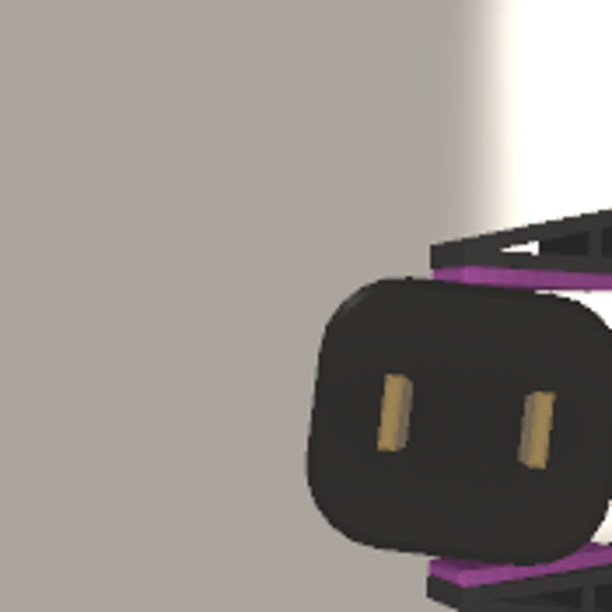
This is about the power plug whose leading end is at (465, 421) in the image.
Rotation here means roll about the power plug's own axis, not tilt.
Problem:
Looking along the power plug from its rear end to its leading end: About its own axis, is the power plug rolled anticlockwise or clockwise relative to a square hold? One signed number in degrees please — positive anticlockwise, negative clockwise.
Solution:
6.0
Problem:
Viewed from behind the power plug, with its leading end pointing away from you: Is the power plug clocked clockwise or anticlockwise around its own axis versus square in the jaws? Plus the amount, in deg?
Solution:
Anticlockwise, 6.0 degrees
